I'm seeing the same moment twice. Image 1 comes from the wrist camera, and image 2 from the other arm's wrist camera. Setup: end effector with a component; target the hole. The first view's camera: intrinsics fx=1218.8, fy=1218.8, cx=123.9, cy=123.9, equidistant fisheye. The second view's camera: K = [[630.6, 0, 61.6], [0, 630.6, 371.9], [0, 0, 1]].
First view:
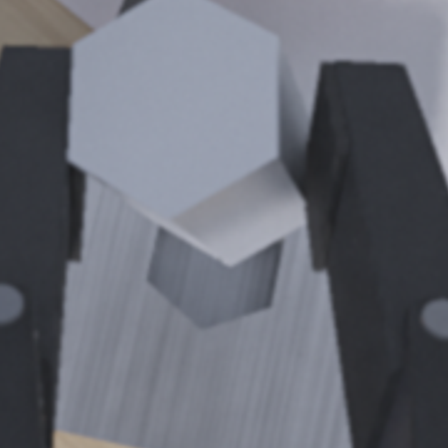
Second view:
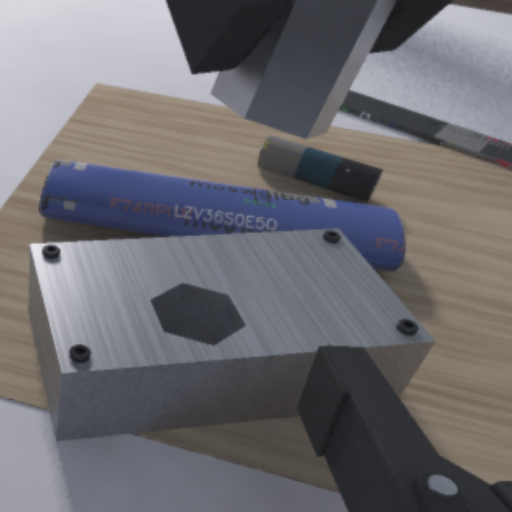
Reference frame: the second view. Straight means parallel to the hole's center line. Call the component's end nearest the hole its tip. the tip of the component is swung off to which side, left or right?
left
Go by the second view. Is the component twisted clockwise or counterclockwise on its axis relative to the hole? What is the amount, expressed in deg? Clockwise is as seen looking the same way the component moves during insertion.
10° counterclockwise
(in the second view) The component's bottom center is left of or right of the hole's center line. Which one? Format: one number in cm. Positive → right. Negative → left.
0.3
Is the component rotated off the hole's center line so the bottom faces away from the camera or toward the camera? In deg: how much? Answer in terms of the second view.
10° toward
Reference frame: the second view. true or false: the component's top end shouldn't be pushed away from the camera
true
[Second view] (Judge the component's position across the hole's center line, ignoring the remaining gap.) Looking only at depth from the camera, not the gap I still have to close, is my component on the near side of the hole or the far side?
It's on the near side.
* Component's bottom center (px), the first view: (232, 173)
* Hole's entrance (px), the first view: (216, 258)
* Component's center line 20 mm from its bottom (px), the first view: (206, 140)
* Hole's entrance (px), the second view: (197, 312)
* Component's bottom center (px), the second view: (268, 113)
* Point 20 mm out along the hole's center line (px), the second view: (214, 250)
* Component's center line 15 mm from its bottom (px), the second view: (304, 35)
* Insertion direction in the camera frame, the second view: [-0.06, 0.70, 0.71]
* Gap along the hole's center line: 5.5 cm
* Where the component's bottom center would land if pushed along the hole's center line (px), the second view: (208, 319)
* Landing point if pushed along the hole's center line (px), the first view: (208, 240)
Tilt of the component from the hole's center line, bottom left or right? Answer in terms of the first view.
Right
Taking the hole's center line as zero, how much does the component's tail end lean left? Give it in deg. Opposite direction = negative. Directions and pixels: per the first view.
13
